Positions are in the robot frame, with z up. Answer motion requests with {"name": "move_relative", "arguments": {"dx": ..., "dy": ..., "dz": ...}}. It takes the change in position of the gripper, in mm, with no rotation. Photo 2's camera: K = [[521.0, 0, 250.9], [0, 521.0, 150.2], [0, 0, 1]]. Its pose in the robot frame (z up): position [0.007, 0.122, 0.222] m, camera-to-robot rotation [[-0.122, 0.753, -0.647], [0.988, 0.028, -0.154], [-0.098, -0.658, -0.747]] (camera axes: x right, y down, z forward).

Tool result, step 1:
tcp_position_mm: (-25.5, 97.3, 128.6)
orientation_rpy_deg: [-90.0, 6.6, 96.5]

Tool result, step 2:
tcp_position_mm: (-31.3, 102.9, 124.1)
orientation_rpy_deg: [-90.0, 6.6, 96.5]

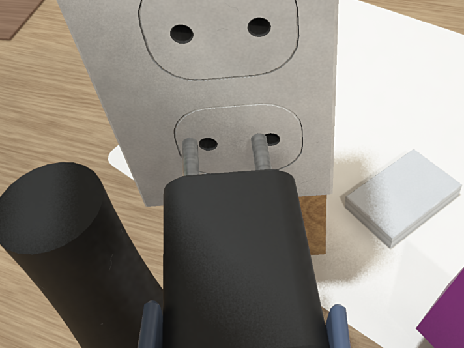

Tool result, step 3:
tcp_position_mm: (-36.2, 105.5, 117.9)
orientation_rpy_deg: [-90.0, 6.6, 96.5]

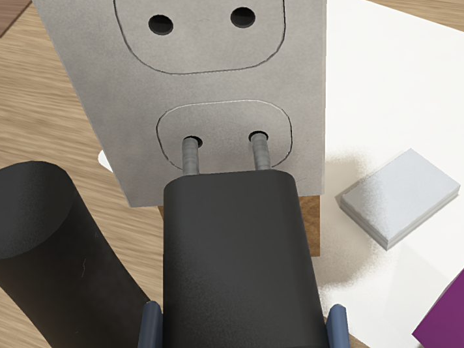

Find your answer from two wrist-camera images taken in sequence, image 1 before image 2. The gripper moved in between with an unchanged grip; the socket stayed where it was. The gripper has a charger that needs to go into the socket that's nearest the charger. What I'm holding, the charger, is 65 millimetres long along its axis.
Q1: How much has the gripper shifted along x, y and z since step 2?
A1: (-4.9, 2.6, -6.2)
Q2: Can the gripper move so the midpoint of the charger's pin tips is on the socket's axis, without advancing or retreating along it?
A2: {"name": "move_relative", "arguments": {"dx": 0.0, "dy": -0.3, "dz": -4.2}}
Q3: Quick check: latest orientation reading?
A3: [-90.0, 6.6, 96.5]
